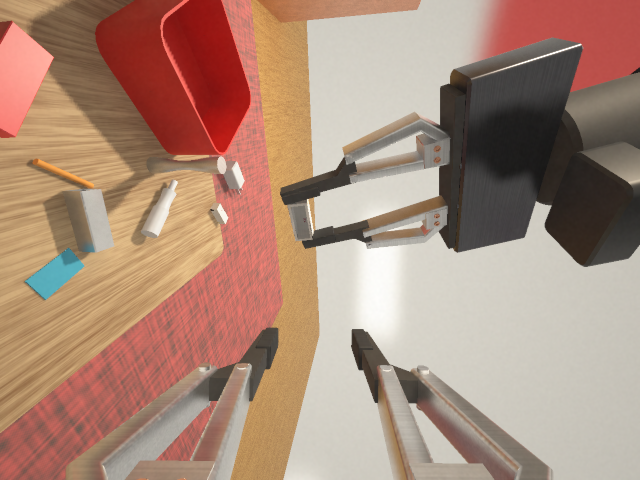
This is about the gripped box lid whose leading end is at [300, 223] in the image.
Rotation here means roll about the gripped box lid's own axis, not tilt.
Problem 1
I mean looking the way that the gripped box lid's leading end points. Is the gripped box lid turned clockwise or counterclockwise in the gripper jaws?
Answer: counterclockwise

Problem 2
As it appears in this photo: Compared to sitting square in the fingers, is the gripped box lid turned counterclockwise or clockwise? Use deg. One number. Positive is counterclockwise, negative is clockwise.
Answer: -10

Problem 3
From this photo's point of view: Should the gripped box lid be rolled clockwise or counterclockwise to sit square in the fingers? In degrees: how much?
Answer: 10 degrees counterclockwise

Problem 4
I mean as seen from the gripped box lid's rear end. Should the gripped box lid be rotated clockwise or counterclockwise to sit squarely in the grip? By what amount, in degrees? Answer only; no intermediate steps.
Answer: 10 degrees clockwise
